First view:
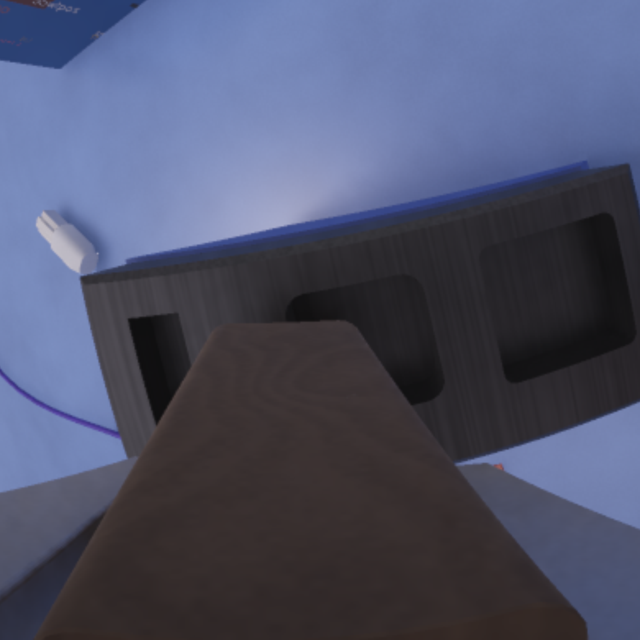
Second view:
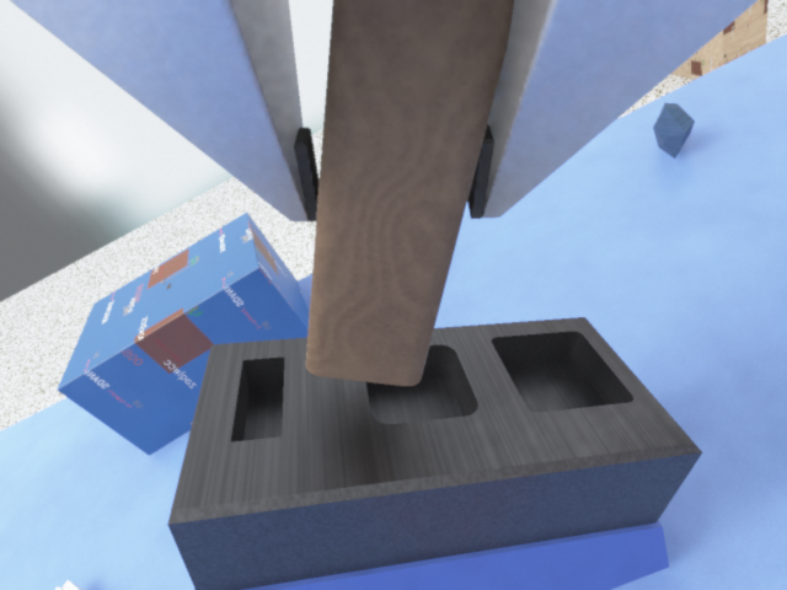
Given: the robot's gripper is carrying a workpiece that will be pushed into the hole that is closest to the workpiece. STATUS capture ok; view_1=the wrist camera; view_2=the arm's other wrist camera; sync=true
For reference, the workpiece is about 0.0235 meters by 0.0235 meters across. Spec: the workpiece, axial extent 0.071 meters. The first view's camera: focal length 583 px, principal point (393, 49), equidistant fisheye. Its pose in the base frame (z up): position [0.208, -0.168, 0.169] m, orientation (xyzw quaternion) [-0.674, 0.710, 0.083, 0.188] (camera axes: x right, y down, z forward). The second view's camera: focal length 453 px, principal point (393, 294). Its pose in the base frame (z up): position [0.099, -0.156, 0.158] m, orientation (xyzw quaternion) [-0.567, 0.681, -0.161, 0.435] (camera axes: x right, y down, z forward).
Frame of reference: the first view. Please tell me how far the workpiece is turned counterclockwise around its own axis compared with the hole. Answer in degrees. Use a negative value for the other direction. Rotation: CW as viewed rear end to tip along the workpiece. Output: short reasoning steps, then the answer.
Across its tip, its midline runs from (212, 394) to (364, 389)
Matched to the hole, that would run from (214, 406) to (363, 378)
So it's rolled about 10° clockwise
=> -10
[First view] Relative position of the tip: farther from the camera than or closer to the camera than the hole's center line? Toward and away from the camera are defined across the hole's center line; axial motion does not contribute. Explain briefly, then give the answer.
The first view: tip at (288, 393), hole at (365, 350)
The second view: tip at (366, 344), hole at (417, 380)
Let g be the gap along the axis, d the offset away from the first view's camera, and s the offset to the right in the first view
s ≈ -11.6 mm
In the first view it looks 6.2 mm out along the axis: 0.26 g + 0.94 d + 0.2 s = 6.2
In the second view it looks 6.5 mm out along the axis: 0.72 g - 0.7 d - 0.04 s = 6.5
Solving: g = 13.6 mm, d = 5.3 mm
=> Farther
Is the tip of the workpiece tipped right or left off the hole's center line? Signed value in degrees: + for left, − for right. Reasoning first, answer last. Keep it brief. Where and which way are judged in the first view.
Tip at (288, 393)
50 mm back along its center line: (303, 576)
If it were straight, that would be at (227, 586)
The difference has a component of 74.6 px right
At about 13.41 px/mm, that's 74.6 / 13.41 = 5.6 mm
Its rear end leans asin(5.6 / 50) = 6° that way, so its tip points left
=> 6
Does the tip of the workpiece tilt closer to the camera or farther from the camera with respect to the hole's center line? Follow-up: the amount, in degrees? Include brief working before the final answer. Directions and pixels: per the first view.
Tip at (288, 393)
50 mm back along its center line: (303, 576)
If it were straight, that would be at (227, 586)
The difference has a component of 19.5 px closer to the camera
At about 9.06 px/mm, that's 19.5 / 9.06 = 2.2 mm
Its rear end leans asin(2.2 / 50) = 3° that way, so its tip points farther from the camera
=> 3° farther
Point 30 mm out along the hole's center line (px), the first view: (371, 409)
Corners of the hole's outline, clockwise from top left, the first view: (280, 297), (419, 269), (448, 396), (313, 424)
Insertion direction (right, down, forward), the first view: [-0.07, 0.25, 0.97]
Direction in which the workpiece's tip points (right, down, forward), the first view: [-0.19, 0.27, 0.94]
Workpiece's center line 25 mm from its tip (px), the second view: (382, 241)
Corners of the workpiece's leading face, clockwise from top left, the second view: (318, 307), (416, 319), (422, 388), (302, 375)
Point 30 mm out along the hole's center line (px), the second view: (427, 273)
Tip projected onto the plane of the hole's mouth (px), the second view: (365, 388)
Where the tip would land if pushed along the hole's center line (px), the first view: (296, 369)
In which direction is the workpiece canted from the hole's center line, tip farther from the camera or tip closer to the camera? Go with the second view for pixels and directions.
Closer
